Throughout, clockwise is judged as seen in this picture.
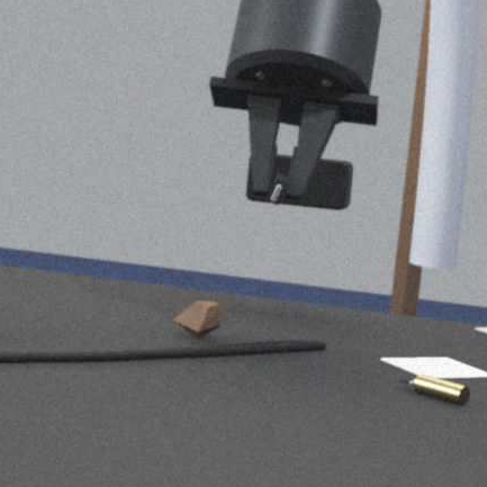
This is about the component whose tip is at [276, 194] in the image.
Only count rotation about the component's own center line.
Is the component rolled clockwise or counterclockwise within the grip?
clockwise
